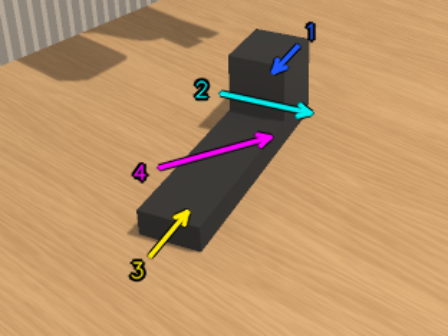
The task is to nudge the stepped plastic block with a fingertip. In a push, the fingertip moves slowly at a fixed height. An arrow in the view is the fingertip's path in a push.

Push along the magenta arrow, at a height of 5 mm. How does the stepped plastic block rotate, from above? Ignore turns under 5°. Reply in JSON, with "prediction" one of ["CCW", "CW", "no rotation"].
{"prediction": "CCW"}
